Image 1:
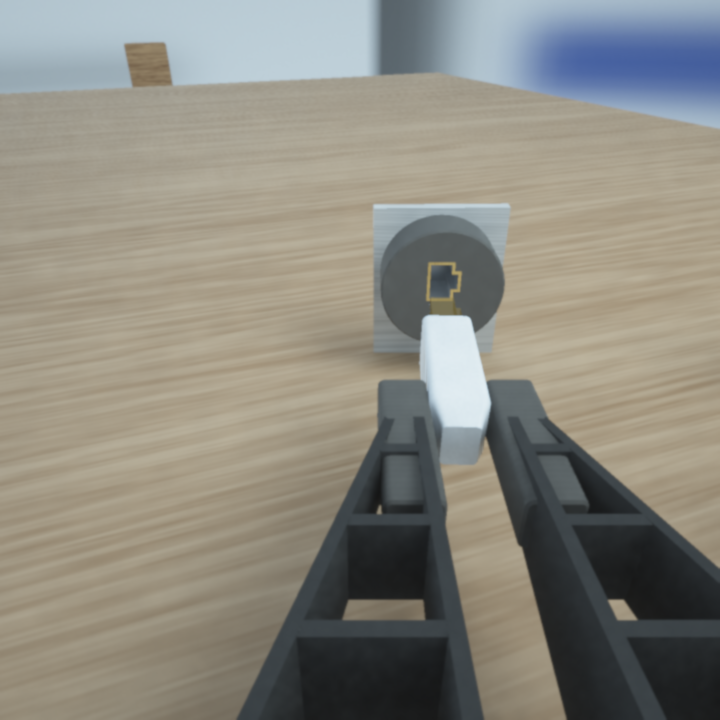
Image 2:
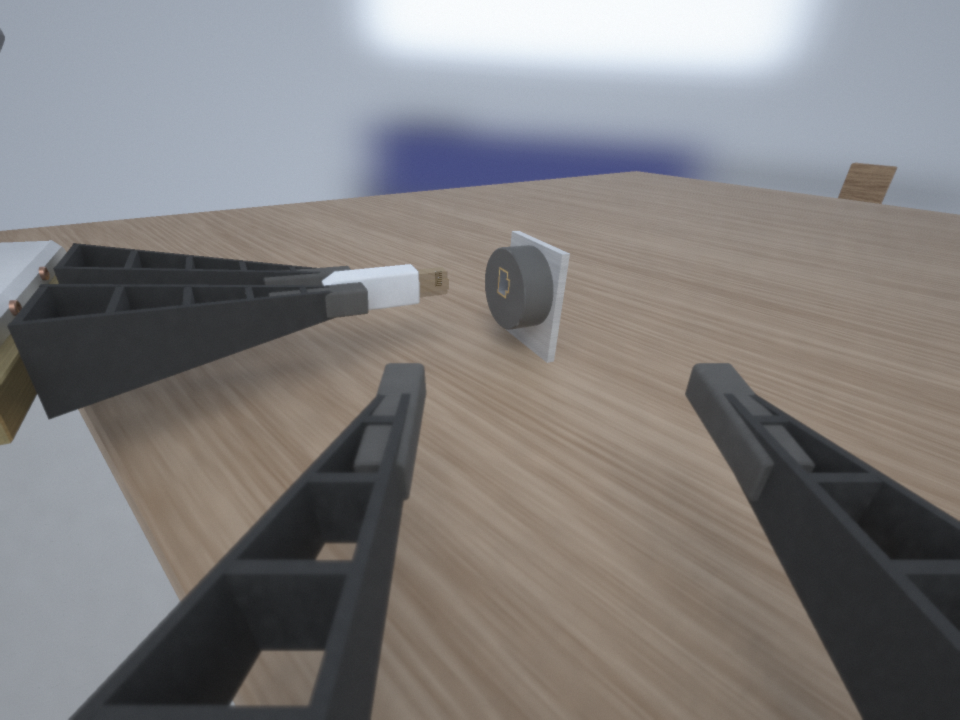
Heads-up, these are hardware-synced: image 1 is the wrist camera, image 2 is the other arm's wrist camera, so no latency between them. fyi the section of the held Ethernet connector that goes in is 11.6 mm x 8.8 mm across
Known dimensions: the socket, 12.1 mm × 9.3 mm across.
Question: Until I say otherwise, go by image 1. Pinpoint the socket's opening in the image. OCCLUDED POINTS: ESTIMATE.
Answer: (440, 281)
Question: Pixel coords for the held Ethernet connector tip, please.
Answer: (440, 315)
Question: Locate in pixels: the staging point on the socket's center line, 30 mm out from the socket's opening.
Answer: (451, 323)
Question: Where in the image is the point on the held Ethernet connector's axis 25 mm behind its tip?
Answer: (447, 362)
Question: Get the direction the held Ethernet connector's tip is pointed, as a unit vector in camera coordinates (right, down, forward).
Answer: [0.04, -0.56, 0.83]
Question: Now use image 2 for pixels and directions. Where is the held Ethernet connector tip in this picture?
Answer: (445, 280)
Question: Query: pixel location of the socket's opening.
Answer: (502, 282)
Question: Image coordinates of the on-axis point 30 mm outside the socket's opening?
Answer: (448, 288)
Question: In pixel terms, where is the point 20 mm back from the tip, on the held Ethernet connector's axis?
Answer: (405, 285)
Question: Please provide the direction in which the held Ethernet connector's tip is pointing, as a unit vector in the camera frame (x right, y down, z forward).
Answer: [0.91, -0.17, 0.39]
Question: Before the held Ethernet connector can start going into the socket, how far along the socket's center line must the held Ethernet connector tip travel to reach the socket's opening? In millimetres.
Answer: 30 mm
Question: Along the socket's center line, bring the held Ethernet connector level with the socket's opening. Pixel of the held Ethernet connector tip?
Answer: (499, 274)
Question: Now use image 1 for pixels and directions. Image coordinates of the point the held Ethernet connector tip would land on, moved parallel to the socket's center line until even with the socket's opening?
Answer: (430, 273)
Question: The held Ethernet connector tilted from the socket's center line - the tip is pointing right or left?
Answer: Right
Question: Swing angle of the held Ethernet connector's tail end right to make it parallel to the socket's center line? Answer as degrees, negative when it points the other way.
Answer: 2
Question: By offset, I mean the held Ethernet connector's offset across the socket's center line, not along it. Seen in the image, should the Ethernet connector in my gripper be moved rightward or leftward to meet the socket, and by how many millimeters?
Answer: Rightward, 3 mm
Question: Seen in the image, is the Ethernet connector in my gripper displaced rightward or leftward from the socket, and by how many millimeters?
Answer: Leftward, 3 mm
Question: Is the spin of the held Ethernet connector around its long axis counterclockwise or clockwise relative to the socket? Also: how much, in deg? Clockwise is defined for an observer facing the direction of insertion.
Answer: 1° clockwise
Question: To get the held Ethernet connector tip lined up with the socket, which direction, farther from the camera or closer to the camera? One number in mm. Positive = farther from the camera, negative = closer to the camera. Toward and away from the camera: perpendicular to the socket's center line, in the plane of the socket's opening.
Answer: 4
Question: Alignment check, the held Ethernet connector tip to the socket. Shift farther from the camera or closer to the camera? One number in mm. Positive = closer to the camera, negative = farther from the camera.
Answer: -4
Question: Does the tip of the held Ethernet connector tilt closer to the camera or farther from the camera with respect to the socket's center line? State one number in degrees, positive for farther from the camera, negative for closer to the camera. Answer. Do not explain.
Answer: -1
